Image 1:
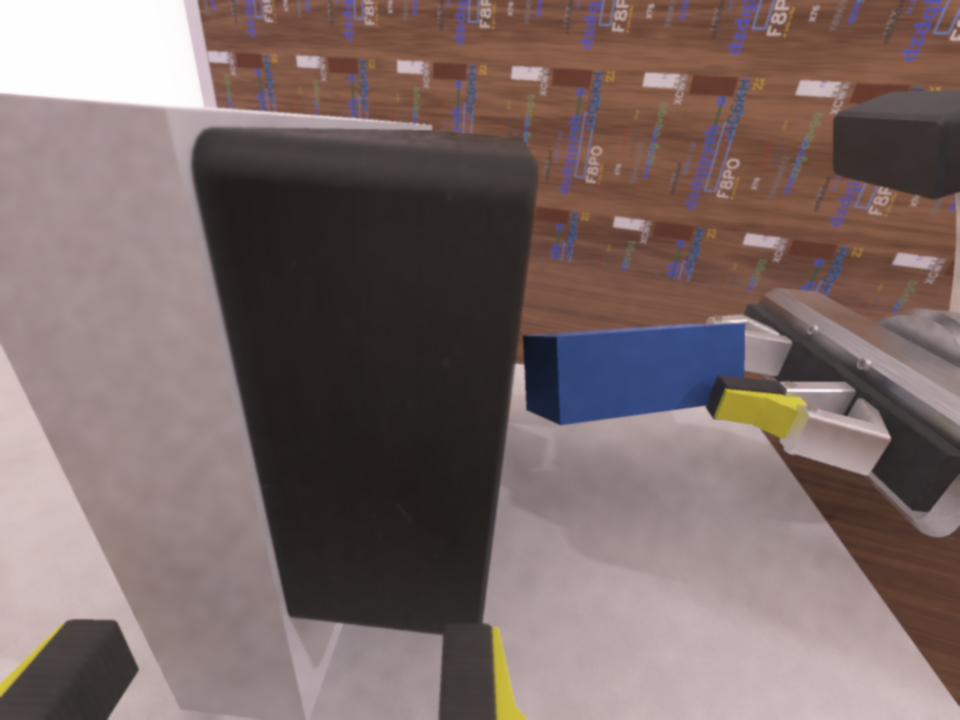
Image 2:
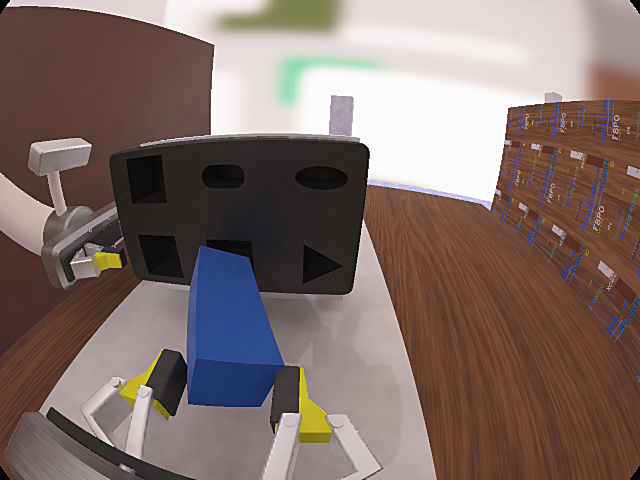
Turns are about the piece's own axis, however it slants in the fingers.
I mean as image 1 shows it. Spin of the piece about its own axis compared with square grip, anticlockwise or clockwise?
anticlockwise
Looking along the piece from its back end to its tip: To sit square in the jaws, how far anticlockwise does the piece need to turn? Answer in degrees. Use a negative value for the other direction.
23
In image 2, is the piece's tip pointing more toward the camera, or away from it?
away
